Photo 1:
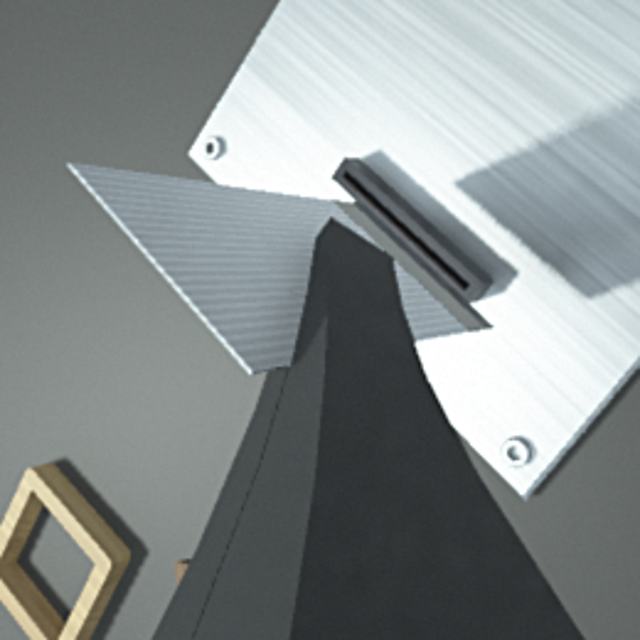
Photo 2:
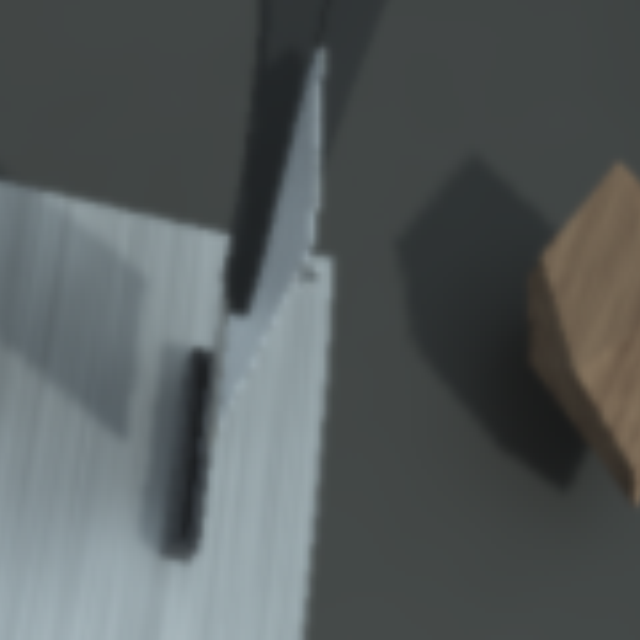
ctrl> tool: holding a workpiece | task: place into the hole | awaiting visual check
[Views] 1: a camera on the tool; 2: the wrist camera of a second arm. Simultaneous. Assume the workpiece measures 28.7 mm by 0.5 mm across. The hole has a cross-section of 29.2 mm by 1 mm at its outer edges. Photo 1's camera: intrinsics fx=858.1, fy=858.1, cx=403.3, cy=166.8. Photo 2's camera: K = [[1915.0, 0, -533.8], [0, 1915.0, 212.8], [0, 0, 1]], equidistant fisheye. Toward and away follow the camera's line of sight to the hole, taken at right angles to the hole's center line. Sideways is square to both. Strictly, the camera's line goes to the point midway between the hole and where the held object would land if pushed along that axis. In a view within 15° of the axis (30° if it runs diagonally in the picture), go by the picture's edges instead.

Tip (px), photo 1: x=425, y=263
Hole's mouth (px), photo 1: x=402, y=227
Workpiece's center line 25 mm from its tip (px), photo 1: x=343, y=262
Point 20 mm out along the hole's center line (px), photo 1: x=334, y=231
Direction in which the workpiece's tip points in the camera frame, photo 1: [0.43, 0.10, 0.90]
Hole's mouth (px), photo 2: x=197, y=446
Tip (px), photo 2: x=212, y=370
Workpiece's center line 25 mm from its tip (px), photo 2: x=252, y=285
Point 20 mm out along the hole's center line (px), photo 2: x=240, y=387
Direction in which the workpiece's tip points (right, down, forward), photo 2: [0.11, 0.52, 0.84]
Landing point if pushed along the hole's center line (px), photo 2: x=198, y=389
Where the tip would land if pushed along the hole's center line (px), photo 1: x=444, y=260
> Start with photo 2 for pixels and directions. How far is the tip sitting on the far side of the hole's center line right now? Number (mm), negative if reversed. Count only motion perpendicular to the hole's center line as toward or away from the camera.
8
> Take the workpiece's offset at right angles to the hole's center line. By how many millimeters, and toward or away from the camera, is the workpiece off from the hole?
8 mm away from the camera.
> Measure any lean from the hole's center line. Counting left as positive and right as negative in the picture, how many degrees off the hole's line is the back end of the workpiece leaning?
4°
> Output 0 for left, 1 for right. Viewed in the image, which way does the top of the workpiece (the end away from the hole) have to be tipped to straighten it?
1
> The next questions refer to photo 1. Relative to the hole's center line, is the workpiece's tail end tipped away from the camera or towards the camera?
Towards
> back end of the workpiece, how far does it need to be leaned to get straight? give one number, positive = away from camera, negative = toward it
+3°
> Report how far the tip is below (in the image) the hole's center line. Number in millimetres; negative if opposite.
6
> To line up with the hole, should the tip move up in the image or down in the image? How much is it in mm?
6 mm up
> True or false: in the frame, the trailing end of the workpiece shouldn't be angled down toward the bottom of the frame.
False
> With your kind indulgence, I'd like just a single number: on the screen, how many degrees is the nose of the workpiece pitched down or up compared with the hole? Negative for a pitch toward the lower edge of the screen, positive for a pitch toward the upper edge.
-3°
